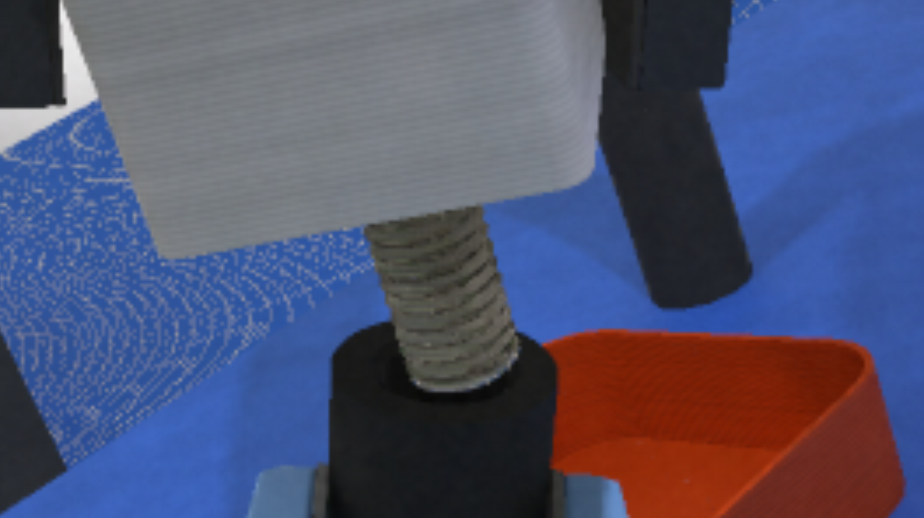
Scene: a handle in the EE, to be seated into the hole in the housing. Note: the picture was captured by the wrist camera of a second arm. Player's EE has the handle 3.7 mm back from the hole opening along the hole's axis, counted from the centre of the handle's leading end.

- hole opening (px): [444, 367]
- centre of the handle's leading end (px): [465, 362]
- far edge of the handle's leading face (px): [465, 333]
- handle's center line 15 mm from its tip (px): [419, 206]
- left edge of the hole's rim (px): [380, 364]
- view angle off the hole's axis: 62°
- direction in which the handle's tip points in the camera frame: [0.24, 0.77, 0.59]
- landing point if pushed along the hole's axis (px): [462, 399]
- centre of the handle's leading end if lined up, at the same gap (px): [446, 330]
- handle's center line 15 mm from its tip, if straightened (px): [473, 197]
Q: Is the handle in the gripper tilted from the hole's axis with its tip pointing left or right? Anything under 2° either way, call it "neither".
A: right
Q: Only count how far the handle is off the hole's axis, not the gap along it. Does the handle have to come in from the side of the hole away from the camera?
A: No
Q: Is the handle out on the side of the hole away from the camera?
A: No
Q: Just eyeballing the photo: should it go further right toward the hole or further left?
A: It should go further left.
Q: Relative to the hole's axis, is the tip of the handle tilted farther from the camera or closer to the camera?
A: farther
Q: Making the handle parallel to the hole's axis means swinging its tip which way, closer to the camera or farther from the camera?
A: closer
